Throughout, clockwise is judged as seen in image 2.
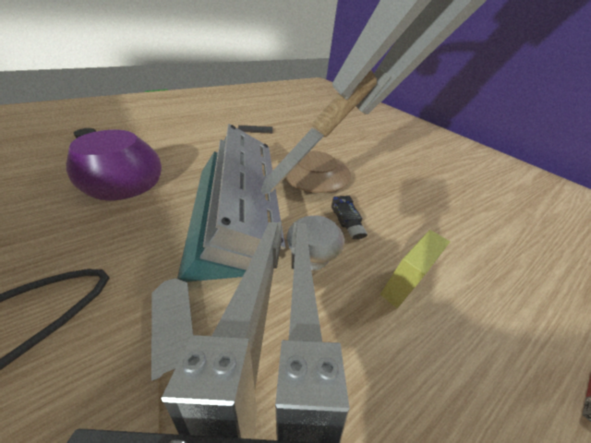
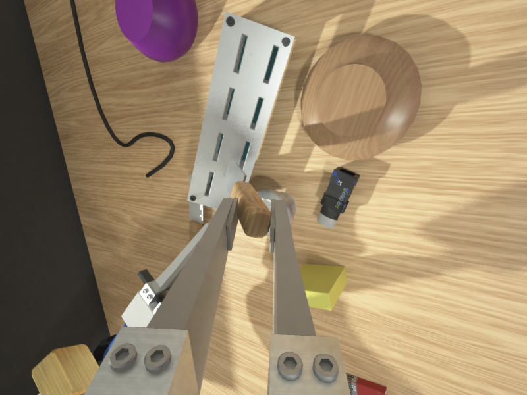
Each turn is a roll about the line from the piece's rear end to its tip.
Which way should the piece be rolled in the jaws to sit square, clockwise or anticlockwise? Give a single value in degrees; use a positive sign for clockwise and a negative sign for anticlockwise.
-16
